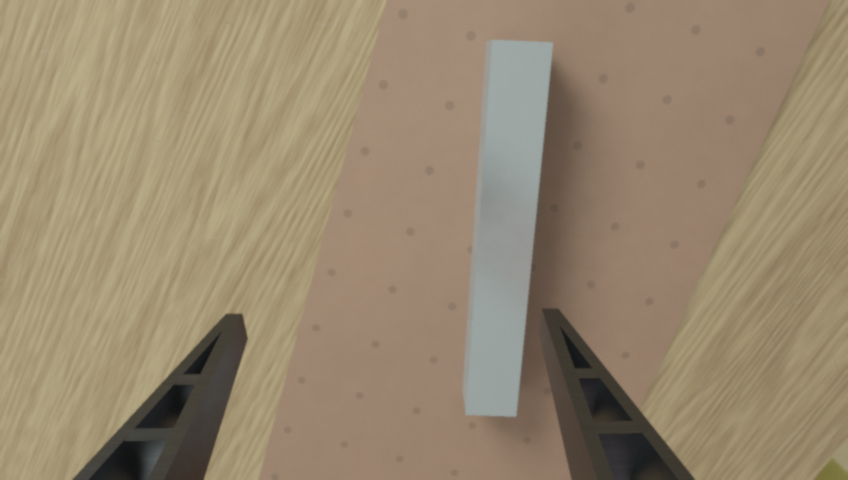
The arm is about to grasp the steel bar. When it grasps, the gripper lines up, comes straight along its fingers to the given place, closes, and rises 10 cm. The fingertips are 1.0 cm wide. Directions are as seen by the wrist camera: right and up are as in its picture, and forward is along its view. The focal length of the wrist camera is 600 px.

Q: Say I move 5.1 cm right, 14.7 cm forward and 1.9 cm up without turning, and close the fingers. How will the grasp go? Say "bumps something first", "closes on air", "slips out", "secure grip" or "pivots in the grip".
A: secure grip
